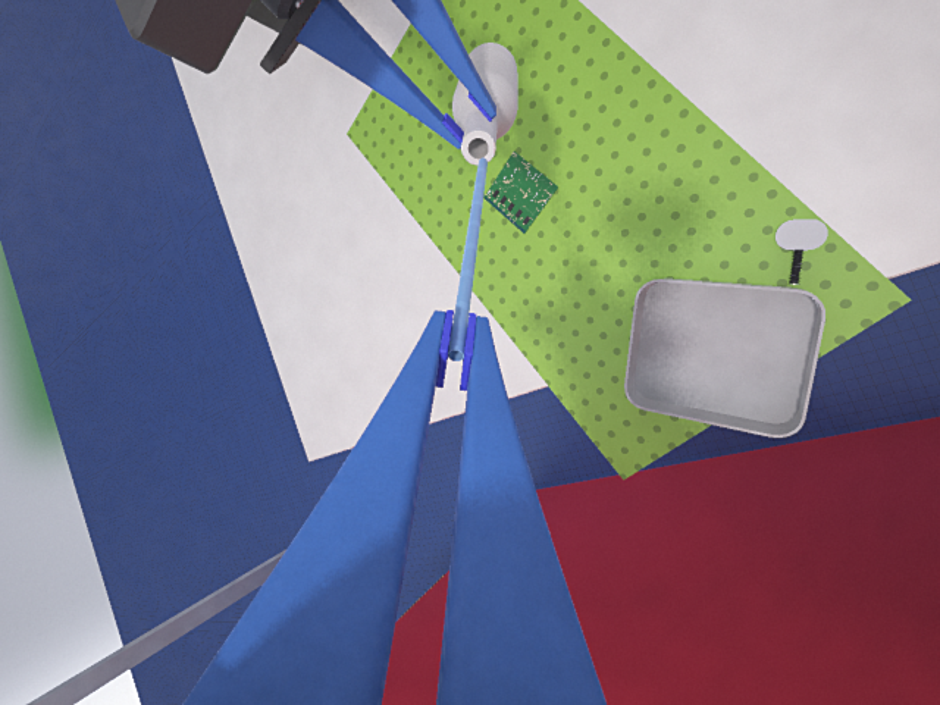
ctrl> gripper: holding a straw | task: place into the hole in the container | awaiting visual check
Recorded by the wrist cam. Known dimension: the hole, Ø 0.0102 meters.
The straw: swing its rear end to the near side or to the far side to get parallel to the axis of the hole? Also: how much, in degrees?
1° to the far side

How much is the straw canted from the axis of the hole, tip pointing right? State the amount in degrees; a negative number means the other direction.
0

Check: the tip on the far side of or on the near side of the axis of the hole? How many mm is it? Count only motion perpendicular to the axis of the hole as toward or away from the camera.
2 mm to the near side

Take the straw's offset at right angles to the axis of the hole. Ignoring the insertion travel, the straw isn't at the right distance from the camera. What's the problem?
It's too close to the camera.
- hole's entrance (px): [478, 148]
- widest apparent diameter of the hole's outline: 21 px
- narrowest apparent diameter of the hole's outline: 21 px
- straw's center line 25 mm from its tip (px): [479, 185]
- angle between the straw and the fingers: 1°
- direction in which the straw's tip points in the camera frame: [0.08, -0.65, 0.75]
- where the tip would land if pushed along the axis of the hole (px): [485, 146]
